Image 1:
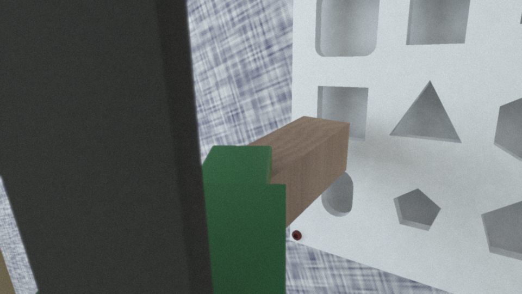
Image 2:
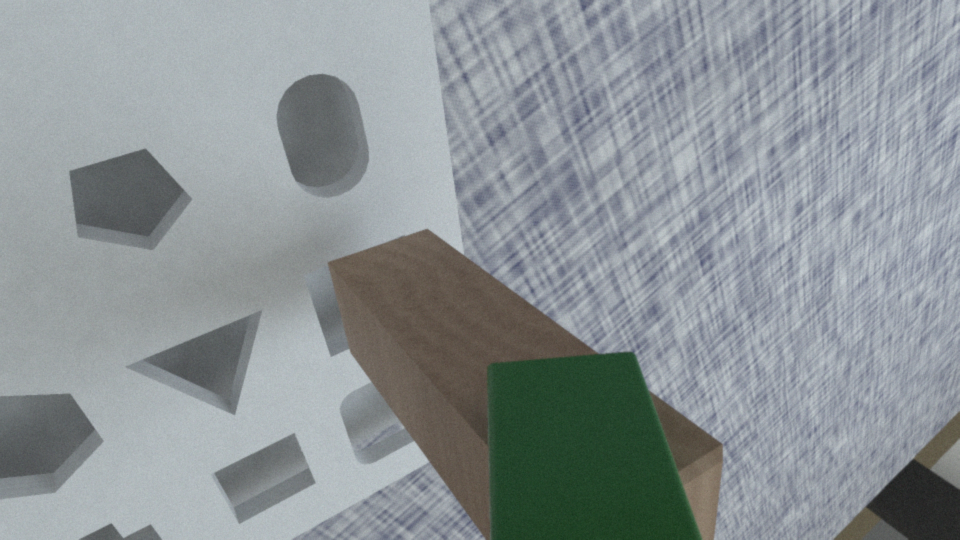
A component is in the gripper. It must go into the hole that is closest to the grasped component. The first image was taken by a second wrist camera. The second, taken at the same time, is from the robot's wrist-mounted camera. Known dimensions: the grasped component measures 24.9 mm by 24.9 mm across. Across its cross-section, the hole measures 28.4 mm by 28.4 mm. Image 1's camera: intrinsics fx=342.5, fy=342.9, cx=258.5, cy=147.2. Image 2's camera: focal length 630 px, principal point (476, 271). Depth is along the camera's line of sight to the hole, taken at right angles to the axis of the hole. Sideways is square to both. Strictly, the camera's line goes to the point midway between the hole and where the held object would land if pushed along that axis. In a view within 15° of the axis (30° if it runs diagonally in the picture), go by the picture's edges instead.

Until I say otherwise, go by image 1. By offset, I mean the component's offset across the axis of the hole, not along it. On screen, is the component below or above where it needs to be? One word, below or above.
below

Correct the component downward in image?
No

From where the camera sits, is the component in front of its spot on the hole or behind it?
behind

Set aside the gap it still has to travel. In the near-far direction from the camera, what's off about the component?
It's too far from the camera.

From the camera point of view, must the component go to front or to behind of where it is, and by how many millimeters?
To front, 6 mm

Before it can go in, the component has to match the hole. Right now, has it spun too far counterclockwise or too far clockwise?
clockwise

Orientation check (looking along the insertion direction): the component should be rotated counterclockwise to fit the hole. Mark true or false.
True

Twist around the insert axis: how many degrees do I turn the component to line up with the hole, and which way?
3°, counterclockwise

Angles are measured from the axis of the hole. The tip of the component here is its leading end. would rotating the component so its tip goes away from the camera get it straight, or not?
yes

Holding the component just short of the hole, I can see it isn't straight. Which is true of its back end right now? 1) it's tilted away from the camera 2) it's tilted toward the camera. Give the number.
1

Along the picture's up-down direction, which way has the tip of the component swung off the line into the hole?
Upward

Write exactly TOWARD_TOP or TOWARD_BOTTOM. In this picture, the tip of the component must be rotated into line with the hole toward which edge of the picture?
TOWARD_BOTTOM
